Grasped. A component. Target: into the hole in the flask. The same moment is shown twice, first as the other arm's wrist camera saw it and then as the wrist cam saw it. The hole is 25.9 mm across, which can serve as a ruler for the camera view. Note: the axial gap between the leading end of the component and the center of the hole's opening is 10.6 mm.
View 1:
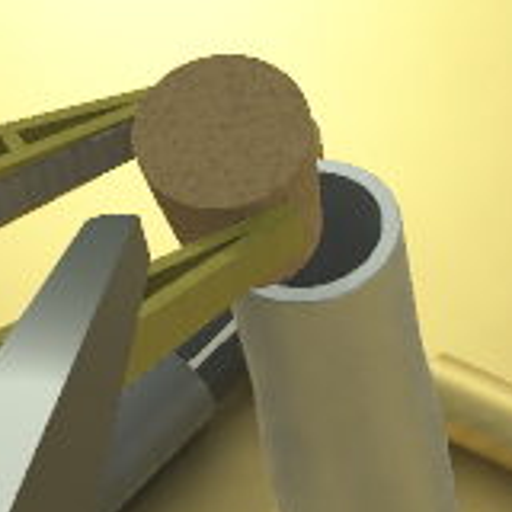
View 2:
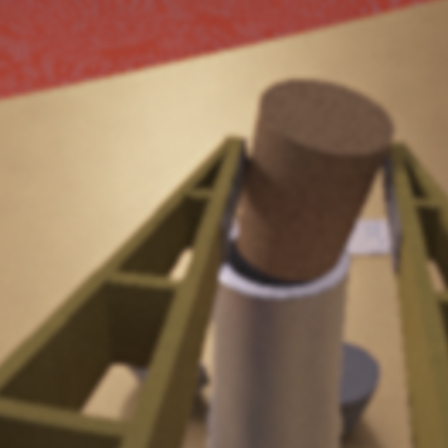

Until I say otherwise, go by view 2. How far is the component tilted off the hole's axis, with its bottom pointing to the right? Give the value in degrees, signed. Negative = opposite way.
-11.3
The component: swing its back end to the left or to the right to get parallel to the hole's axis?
left
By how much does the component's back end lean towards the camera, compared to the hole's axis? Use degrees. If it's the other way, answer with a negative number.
5.5
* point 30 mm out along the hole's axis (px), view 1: [282, 112]
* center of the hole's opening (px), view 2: [280, 254]
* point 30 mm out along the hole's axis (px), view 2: [284, 140]
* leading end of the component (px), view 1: [251, 226]
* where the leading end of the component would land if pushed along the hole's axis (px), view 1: [261, 265]
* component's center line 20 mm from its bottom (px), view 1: [234, 170]
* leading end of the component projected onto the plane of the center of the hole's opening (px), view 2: [287, 282]
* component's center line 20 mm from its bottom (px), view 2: [311, 169]
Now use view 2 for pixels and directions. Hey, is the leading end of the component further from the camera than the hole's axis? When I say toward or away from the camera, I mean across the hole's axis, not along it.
no
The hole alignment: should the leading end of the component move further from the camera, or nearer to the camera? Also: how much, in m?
0.0106 m further
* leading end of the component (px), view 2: [288, 243]
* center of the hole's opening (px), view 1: [308, 228]
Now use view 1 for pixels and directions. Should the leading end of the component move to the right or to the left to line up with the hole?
right
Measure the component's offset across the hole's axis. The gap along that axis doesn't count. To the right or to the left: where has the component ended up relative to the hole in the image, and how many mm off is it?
To the left, 9.1 mm
